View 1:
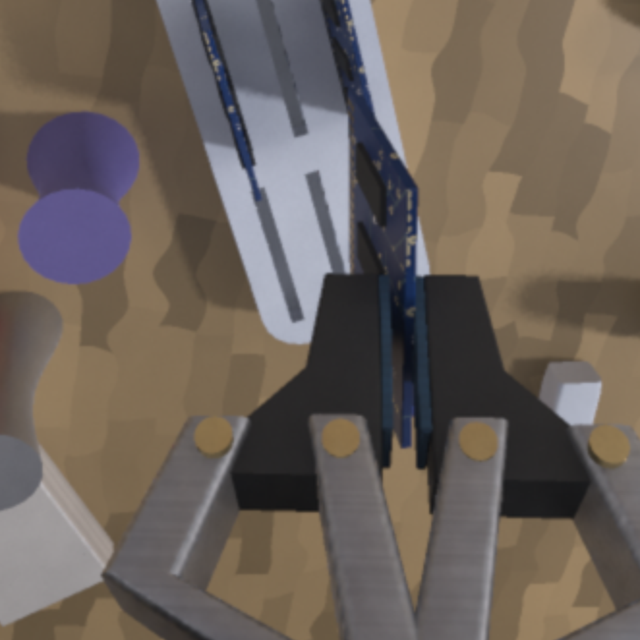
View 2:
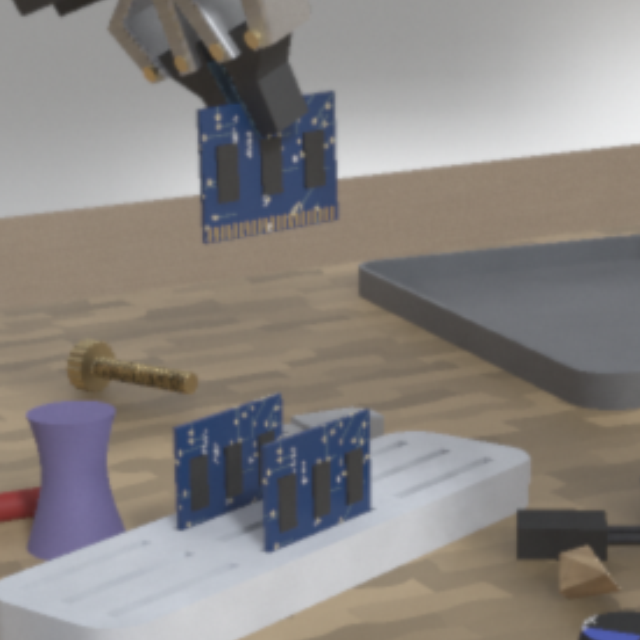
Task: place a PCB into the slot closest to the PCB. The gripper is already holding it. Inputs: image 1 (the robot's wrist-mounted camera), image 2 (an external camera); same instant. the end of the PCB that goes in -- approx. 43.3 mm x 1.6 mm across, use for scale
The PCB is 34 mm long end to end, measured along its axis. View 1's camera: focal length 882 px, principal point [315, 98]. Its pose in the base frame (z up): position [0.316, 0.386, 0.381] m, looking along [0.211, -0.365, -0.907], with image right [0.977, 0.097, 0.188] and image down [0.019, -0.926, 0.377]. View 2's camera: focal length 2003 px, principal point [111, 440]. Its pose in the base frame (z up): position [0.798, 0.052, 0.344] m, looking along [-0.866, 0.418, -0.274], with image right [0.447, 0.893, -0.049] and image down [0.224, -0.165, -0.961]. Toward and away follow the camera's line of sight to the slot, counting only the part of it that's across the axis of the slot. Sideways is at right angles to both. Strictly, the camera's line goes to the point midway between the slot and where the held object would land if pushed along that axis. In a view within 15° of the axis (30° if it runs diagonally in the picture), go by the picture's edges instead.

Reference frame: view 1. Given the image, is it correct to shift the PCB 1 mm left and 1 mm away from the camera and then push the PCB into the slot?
No. Roll the PCB 12° counterclockwise, as seen from its rear end. Then make that move, and slide it straight in.
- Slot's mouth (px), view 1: [280, 58]
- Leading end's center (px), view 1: [353, 204]
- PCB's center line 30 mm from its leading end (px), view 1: [401, 310]
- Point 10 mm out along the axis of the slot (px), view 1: [286, 71]
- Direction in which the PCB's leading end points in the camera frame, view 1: [-0.19, -0.39, 0.90]
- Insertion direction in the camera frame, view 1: [-0.19, -0.38, 0.91]
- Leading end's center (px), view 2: [271, 231]
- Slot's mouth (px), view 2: [274, 518]
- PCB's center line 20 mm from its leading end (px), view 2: [269, 154]
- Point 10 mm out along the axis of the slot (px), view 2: [273, 483]
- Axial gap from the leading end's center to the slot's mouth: 78 mm
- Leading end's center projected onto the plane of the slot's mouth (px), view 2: [279, 518]
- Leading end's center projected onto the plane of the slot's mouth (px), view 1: [282, 53]
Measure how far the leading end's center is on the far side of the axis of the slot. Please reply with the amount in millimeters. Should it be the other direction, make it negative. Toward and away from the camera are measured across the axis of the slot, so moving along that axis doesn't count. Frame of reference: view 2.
0
